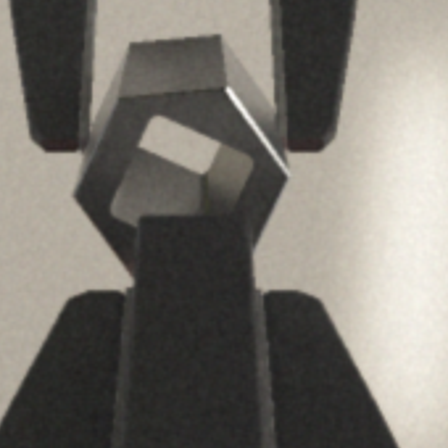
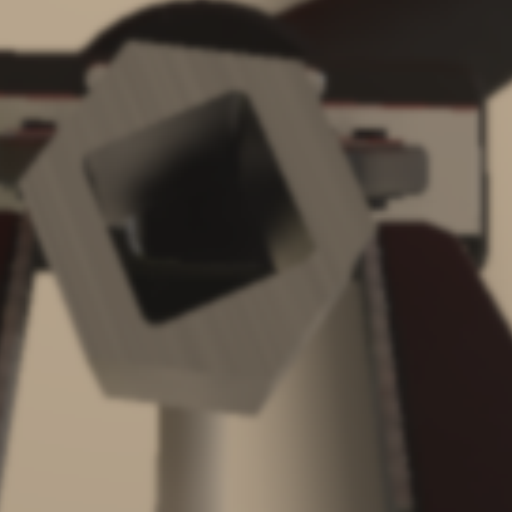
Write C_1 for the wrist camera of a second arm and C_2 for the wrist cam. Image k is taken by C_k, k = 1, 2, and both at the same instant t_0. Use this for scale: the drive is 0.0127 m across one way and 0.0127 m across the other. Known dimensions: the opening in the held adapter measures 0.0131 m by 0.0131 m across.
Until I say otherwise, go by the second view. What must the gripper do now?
Tilt the held adapter's rear end 11° down in the image, pivoting on its leading end. Roll it 25° clockwise, as seen from its rear end. Shift the held adapter 1.6 mm right and 6.8 mm up in the image. Then slide it straight on.
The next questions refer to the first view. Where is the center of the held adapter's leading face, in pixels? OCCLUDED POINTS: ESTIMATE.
(181, 186)
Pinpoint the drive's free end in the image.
(194, 263)
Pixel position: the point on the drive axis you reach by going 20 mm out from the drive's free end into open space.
(194, 177)
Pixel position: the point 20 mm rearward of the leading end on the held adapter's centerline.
(182, 139)
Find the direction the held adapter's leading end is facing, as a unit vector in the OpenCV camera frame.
[0.01, 0.08, -1.00]
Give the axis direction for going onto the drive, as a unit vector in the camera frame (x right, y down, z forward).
[0.00, 0.28, -0.96]
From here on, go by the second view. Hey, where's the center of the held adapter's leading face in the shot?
(195, 271)
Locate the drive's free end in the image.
(213, 190)
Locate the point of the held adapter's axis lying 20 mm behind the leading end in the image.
(196, 233)
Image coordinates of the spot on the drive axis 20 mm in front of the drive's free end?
(217, 194)
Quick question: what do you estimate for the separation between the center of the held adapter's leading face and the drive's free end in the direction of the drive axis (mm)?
5.4
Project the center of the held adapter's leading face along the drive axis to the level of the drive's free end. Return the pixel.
(195, 268)
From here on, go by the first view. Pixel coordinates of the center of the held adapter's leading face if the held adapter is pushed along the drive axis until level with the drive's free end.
(181, 210)
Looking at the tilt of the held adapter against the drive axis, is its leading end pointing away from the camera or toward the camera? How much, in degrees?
11° toward
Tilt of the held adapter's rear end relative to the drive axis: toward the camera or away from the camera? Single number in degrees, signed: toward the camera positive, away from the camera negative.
-11
